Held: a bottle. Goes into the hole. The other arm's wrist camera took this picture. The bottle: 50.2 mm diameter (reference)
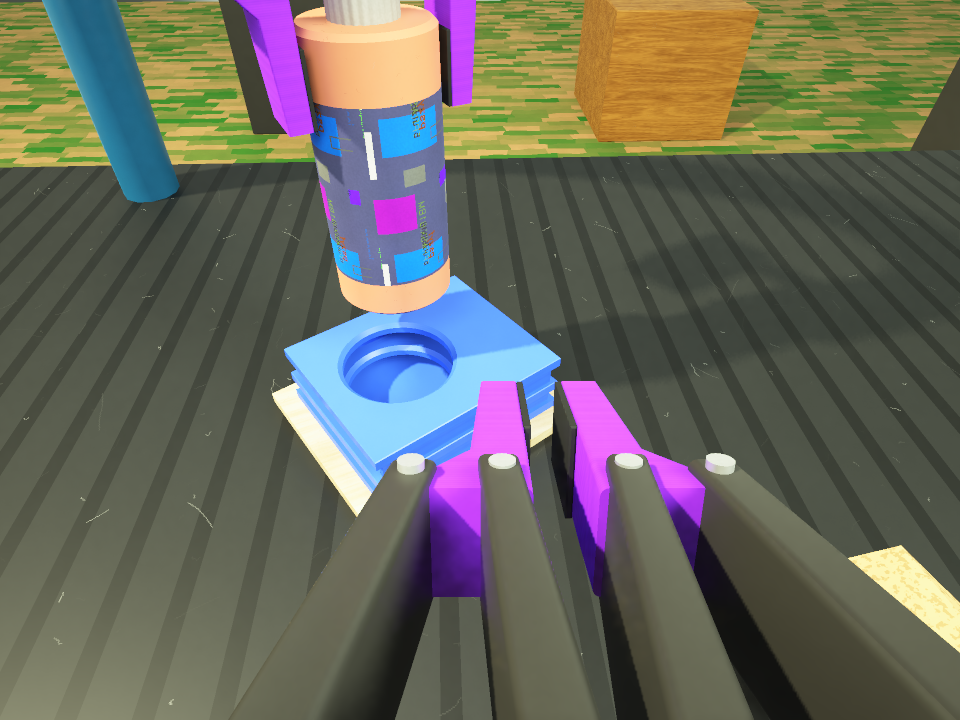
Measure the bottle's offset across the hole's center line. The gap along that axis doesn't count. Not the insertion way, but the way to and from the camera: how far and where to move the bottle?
19.9 mm closer to the camera
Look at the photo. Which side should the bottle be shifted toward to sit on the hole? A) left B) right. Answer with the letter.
A
